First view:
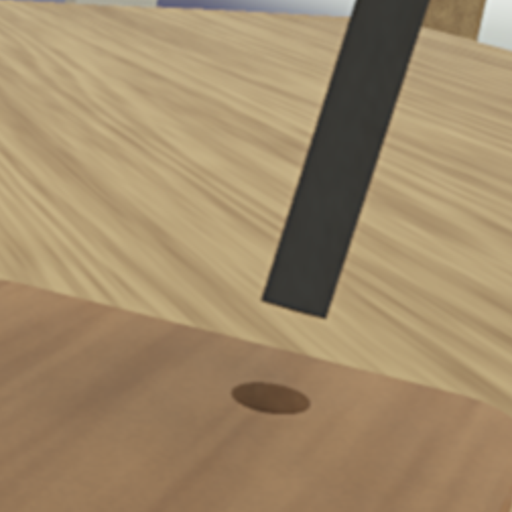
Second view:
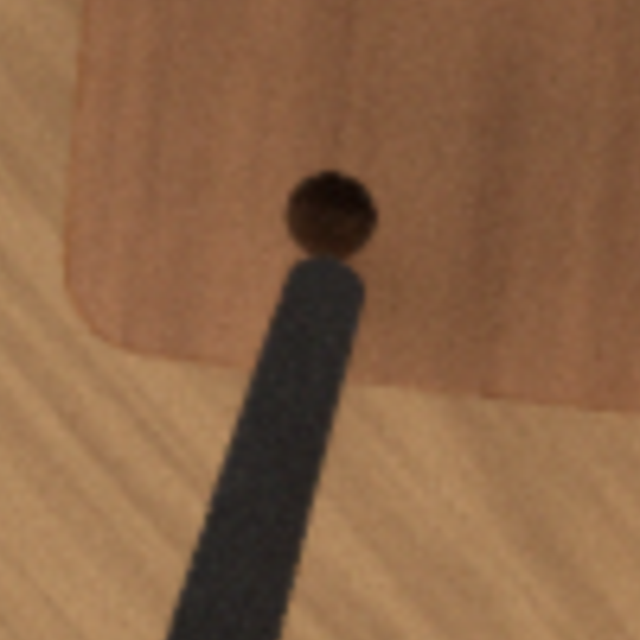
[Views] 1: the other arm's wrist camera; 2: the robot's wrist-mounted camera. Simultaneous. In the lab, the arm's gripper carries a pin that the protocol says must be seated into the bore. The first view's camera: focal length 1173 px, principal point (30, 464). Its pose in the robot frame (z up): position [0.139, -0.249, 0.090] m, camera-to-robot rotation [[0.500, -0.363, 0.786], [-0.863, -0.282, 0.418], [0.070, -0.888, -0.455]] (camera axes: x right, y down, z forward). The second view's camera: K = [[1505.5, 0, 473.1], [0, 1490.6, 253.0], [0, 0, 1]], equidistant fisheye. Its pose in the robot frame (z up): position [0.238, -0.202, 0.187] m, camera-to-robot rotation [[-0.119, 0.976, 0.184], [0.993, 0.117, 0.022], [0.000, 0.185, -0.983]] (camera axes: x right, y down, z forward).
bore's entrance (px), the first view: (270, 398)
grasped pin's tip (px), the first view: (293, 310)
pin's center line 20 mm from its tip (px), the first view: (346, 142)
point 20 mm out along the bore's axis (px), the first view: (300, 231)
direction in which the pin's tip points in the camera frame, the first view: [-0.28, 0.95, 0.15]
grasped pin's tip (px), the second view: (324, 290)
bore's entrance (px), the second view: (330, 216)
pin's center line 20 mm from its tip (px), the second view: (287, 415)
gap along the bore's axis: 9.1 mm
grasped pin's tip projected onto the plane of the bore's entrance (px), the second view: (333, 272)
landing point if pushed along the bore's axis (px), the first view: (280, 381)

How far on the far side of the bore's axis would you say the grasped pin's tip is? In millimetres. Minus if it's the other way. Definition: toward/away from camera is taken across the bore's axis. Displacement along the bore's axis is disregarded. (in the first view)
5.8

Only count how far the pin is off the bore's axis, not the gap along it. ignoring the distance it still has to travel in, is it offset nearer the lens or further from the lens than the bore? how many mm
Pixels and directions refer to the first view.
further from the lens, 5.8 mm

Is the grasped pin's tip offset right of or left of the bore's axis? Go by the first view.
right

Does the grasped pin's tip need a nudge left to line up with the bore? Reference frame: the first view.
yes

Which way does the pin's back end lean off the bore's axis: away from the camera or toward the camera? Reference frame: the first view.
away

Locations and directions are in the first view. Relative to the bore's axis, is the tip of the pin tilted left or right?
left
